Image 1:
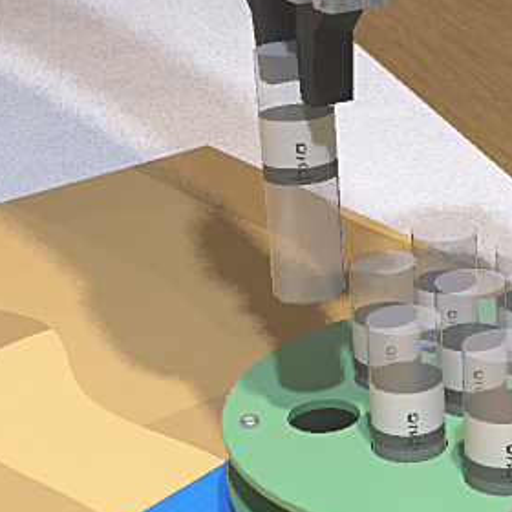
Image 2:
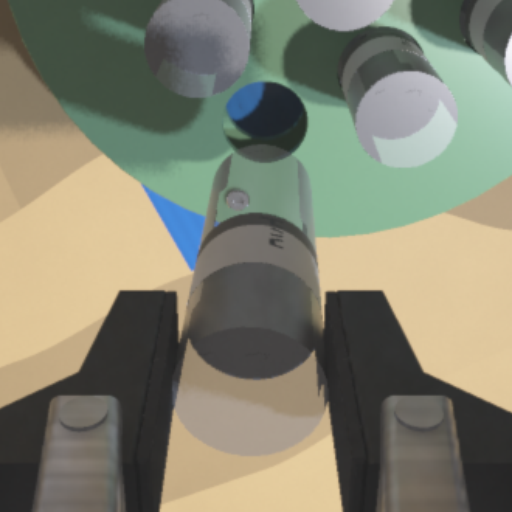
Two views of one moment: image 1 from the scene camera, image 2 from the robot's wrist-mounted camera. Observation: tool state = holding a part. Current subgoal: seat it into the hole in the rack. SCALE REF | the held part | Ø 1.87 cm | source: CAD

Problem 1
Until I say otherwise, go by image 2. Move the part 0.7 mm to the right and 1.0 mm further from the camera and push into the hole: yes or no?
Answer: No. That move goes the wrong way. Move the part 0.7 mm to the right and 1.0 mm nearer to the camera. Then push it straight in.
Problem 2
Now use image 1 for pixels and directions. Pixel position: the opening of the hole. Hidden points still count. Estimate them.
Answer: (323, 415)
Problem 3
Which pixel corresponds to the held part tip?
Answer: (309, 292)
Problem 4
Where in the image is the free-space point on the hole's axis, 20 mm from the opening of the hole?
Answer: (318, 348)
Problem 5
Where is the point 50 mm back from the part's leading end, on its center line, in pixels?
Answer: (295, 101)
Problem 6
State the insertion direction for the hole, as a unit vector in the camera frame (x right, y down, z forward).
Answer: [0.07, 0.91, 0.41]
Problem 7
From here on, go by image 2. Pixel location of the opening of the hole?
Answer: (265, 122)
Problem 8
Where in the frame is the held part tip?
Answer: (261, 189)
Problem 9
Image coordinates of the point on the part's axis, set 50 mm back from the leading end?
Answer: (252, 333)
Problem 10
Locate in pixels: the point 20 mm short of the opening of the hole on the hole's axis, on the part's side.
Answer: (265, 154)
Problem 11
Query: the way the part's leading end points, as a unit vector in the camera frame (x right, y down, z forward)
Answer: [0.04, -0.40, 0.91]
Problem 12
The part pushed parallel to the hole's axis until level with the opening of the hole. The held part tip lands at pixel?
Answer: (262, 127)
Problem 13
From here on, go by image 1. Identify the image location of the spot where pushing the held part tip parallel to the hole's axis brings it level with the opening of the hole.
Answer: (319, 415)
